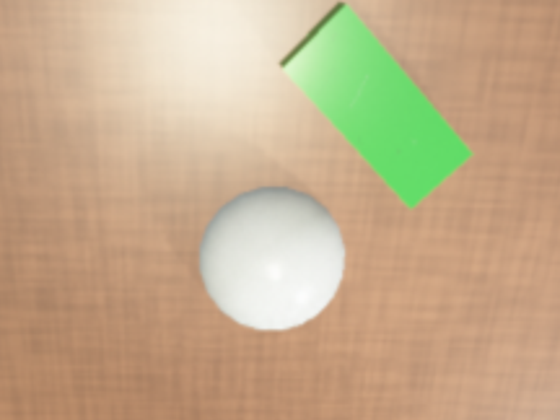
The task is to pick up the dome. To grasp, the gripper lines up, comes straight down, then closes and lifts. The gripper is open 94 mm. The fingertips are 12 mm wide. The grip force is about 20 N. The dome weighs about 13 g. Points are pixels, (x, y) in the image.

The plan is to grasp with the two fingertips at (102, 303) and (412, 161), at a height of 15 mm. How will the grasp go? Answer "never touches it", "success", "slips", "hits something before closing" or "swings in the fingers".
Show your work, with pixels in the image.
Way in: clear.
The fingers overlap it by 6 mm from their tips.
They meet a corner or a slope.
That's too steep for friction to hold.
Answer: slips
